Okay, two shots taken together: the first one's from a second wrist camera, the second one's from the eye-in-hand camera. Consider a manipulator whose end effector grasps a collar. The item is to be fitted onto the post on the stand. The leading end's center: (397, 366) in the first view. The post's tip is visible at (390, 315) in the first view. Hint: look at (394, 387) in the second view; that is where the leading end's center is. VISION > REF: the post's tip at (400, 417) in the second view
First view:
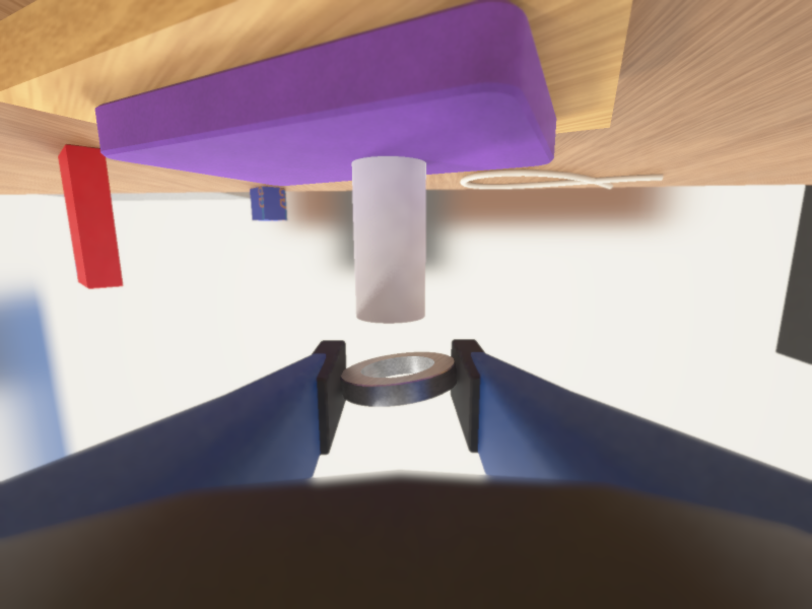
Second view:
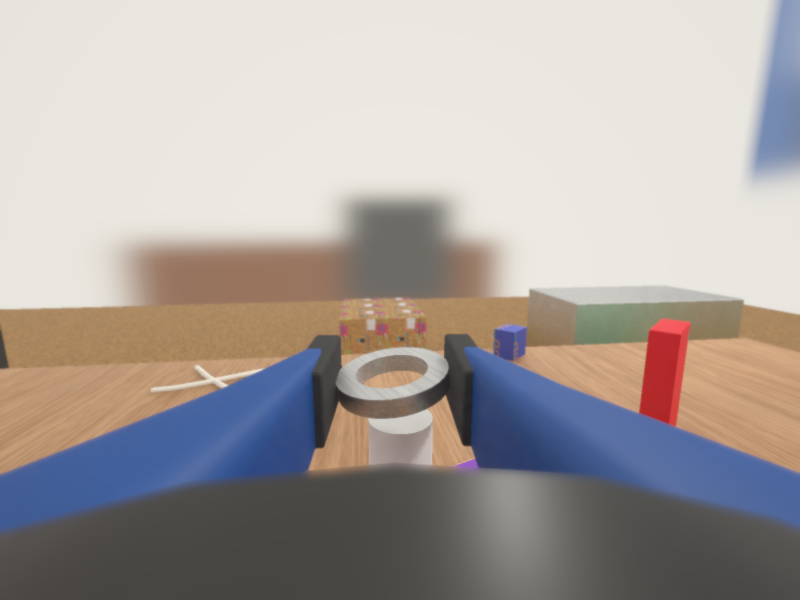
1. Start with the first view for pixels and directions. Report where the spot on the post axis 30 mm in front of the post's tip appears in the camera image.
(391, 405)
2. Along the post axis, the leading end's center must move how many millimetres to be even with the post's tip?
13.9 mm
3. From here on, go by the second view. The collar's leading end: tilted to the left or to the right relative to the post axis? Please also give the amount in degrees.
right, 7 deg
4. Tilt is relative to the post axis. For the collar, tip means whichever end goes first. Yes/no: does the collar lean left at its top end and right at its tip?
yes
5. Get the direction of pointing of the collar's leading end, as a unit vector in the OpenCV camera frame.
[0.12, 0.96, 0.26]
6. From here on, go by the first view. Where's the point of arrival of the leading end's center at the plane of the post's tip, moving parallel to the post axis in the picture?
(397, 320)
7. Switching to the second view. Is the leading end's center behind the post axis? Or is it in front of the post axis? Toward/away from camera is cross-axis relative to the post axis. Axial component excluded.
in front
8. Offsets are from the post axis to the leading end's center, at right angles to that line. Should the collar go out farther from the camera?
Yes
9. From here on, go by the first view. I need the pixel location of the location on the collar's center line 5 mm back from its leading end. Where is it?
(399, 382)
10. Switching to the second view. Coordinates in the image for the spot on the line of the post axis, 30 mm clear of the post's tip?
(400, 330)
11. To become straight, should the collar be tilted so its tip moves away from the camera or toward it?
It should be tilted so its tip moves toward the camera.
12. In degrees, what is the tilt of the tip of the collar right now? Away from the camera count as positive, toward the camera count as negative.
+5°
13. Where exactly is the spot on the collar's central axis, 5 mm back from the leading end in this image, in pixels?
(392, 372)
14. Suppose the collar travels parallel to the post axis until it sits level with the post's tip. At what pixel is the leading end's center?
(394, 428)
